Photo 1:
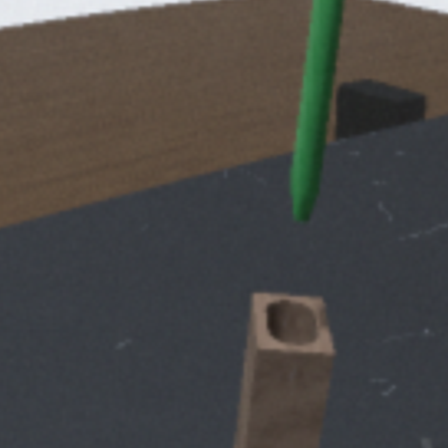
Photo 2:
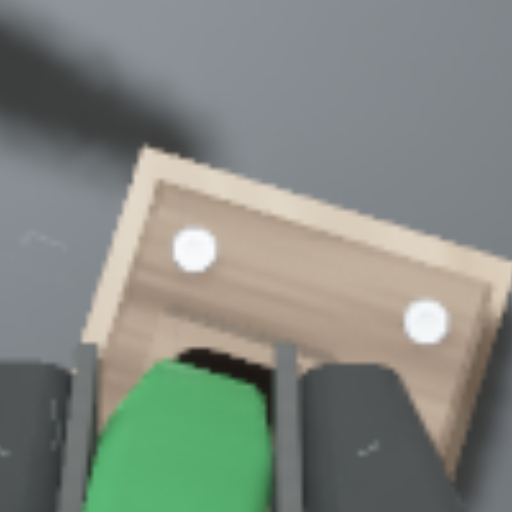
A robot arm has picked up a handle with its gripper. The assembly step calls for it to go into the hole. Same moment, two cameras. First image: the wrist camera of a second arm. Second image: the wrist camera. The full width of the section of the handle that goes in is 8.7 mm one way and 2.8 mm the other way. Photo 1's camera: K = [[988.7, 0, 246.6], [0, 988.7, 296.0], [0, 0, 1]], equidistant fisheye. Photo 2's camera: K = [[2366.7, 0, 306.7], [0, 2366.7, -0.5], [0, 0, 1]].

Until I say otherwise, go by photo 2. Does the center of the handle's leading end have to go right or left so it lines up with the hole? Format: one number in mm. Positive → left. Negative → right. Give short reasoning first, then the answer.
Leading end at [206, 388], hole at [236, 400]
Gap along the axis ≈ 16.0 mm
Pushed straight in, it lands at [208, 376]
Its miss has a component of 28.1 px left
Scale that way ≈ 12.55 px/mm
Offset = 28.1 / 12.55 = 2.2 mm
So: -2.2

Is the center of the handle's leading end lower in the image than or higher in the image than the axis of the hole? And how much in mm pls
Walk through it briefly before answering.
Leading end at [206, 388], hole at [236, 400]
Gap along the axis ≈ 16.0 mm
Pushed straight in, it lands at [208, 376]
Its miss has a component of 23.3 px up in the image
Scale that way ≈ 12.69 px/mm
Offset = 23.3 / 12.69 = 1.8 mm
So: 1.8 mm higher
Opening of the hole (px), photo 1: [291, 321]
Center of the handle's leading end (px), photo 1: [300, 214]
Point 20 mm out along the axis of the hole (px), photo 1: [311, 176]
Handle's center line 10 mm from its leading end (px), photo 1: [311, 135]
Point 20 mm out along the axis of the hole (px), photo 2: [236, 417]
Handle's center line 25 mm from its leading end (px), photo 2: [200, 410]
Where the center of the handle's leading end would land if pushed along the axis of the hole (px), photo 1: [284, 330]

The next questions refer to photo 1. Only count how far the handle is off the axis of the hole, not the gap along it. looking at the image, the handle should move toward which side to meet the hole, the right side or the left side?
the right side

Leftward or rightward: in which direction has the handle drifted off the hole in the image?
Leftward
